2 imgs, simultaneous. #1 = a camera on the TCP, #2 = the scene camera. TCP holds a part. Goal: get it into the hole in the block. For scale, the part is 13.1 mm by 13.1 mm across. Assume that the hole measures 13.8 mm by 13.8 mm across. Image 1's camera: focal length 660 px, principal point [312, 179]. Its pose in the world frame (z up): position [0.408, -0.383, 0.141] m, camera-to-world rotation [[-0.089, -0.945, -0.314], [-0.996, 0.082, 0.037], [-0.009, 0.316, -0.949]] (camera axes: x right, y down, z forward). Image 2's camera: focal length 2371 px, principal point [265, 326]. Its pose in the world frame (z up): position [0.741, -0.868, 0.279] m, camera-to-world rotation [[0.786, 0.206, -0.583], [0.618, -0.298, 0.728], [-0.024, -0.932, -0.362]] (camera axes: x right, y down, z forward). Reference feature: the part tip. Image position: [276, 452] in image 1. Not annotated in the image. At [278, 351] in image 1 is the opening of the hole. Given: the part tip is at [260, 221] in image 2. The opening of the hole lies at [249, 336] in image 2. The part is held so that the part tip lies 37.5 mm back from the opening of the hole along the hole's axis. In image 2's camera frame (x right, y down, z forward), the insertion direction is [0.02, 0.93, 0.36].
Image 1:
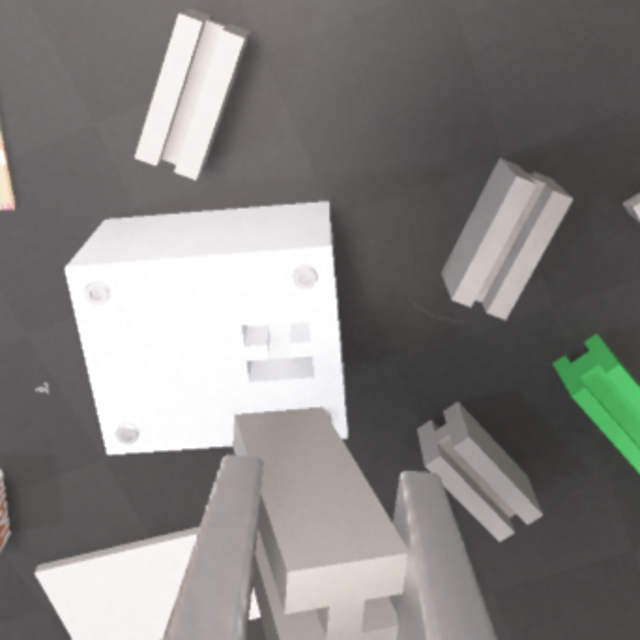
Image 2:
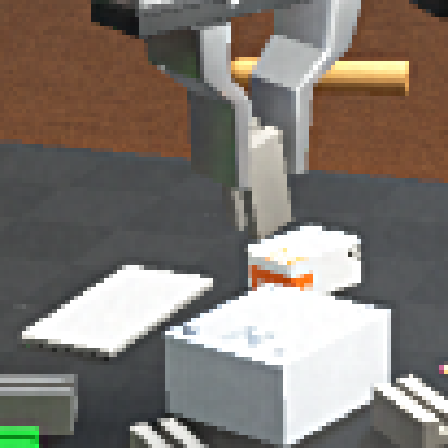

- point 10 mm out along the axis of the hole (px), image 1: [275, 381]
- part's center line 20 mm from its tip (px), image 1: [316, 548]
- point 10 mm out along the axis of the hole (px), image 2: [248, 304]
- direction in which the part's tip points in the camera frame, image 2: [0.12, 0.77, 0.63]
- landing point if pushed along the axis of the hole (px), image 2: [263, 344]
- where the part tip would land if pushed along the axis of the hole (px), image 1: [287, 318]
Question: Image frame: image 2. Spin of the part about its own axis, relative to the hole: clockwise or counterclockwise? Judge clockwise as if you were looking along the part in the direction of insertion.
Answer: clockwise
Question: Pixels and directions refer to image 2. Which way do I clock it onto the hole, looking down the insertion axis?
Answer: Counterclockwise
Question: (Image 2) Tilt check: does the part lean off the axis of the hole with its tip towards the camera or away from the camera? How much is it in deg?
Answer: 18° away
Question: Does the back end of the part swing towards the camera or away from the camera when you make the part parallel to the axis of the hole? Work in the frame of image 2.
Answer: away
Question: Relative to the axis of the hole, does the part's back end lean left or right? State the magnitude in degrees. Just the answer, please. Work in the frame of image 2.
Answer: 6° left
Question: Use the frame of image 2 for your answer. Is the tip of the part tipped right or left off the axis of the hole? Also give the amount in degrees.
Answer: 6° right
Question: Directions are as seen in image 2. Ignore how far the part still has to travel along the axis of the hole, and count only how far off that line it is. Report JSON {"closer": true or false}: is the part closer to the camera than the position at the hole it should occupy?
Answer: {"closer": true}
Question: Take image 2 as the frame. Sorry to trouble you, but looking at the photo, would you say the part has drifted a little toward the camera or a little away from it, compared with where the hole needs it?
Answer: toward
